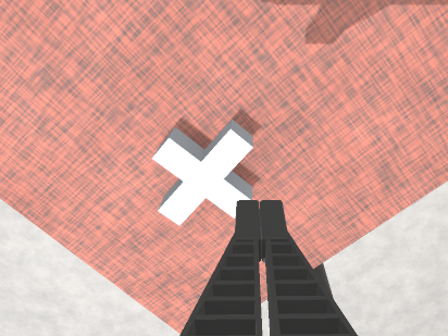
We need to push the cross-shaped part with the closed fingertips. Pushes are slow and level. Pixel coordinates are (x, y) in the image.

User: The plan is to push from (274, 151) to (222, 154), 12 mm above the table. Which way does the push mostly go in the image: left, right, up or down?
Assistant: left

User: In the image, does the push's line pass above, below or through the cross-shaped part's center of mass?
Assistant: Above it

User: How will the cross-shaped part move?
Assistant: It slides, and turns counterclockwise by about 25° (seen from above).
